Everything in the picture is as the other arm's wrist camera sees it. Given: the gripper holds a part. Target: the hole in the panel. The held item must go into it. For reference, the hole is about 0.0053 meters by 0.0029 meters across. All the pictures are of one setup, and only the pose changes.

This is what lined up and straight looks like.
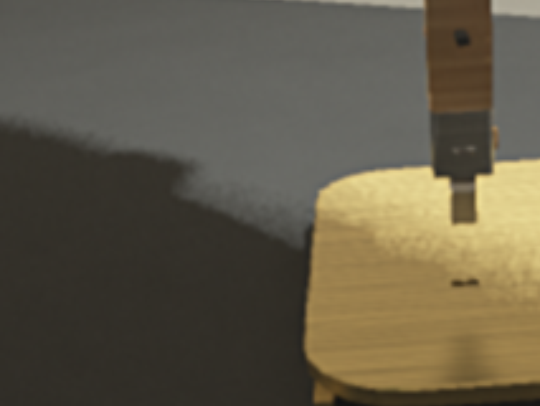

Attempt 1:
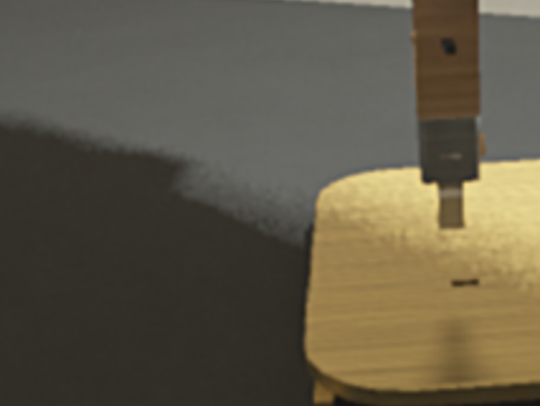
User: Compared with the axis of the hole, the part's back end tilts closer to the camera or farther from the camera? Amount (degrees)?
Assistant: 0.2 deg farther

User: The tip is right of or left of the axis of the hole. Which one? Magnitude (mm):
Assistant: 2.4 mm left
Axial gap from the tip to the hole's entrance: 10.7 mm

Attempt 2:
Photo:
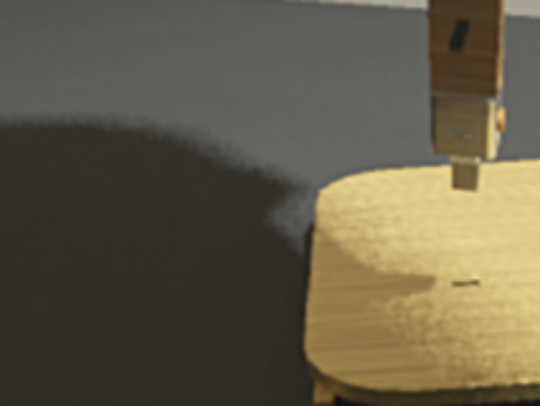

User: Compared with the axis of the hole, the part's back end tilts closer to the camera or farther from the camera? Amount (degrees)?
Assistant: 21.8 deg closer

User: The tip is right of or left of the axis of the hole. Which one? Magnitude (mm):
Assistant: 0.4 mm right
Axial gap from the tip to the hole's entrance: 20.3 mm

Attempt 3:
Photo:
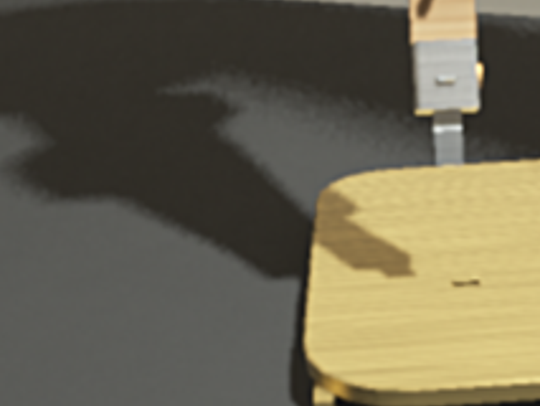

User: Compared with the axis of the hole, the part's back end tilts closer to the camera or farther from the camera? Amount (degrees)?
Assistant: 21.3 deg farther

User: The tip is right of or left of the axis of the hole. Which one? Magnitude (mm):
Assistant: 2.3 mm left
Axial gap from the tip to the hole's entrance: 24.2 mm
